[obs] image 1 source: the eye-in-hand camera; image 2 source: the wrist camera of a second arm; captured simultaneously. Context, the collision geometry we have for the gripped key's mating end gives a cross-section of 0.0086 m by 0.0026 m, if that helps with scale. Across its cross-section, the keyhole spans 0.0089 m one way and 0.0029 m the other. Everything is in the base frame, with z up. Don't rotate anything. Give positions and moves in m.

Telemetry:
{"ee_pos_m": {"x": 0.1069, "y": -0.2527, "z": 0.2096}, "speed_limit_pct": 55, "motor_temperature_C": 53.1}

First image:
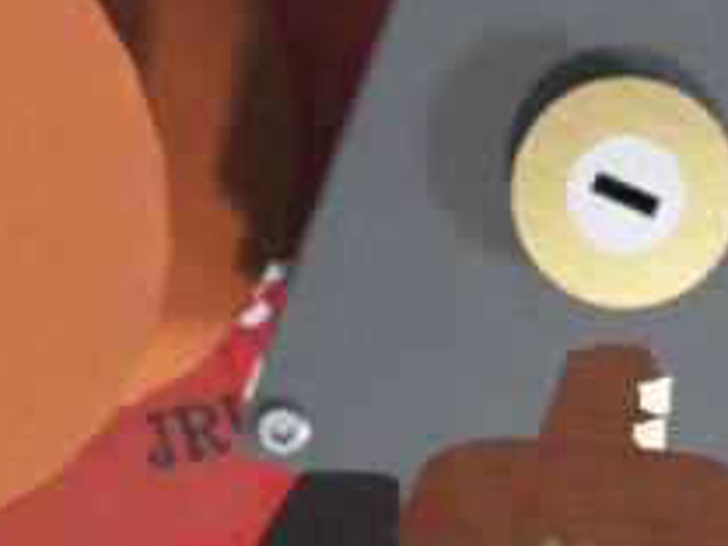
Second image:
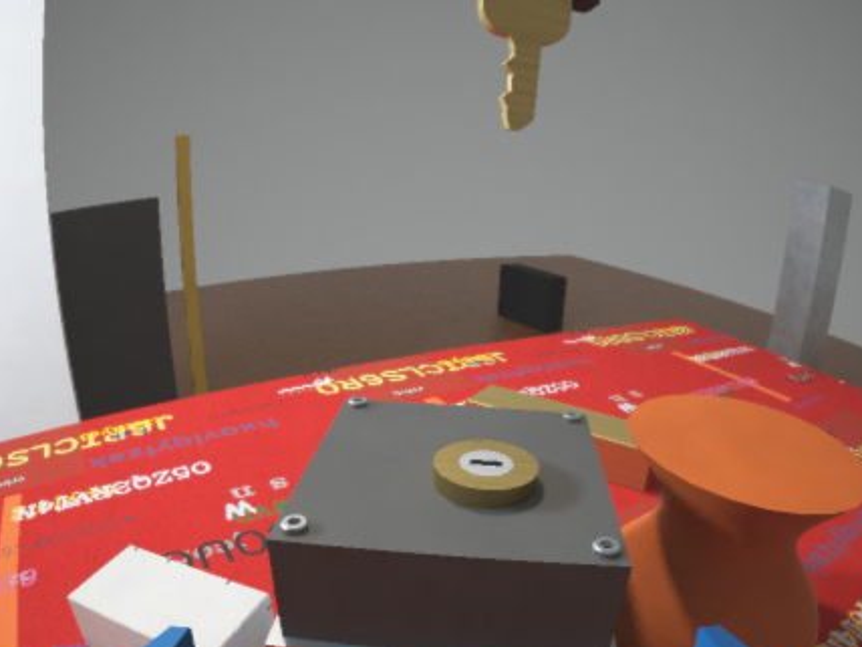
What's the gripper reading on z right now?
0.2096 m
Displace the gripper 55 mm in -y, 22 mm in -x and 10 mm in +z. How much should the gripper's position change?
{"x": -0.0220, "y": -0.0550, "z": 0.0100}
